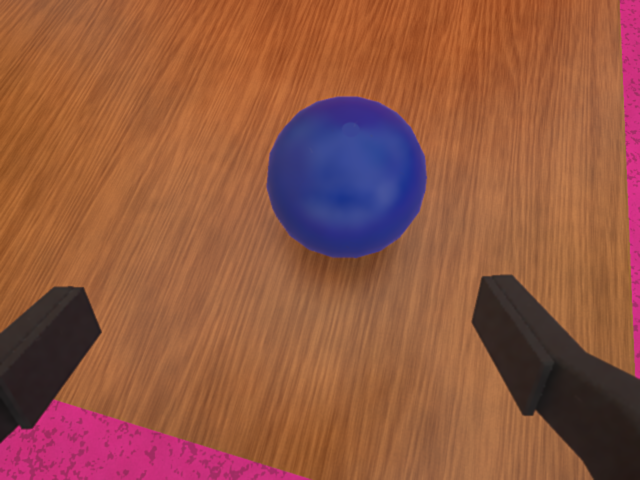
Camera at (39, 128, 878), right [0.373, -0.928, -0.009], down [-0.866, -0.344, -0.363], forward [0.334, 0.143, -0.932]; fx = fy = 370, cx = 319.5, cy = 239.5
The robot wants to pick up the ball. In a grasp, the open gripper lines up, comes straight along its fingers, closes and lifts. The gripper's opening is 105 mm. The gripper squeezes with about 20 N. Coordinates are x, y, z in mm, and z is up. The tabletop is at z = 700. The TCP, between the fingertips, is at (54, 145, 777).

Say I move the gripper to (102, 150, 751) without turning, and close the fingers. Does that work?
No

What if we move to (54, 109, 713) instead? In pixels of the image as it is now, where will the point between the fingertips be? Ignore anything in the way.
(377, 366)

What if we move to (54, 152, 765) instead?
(269, 304)
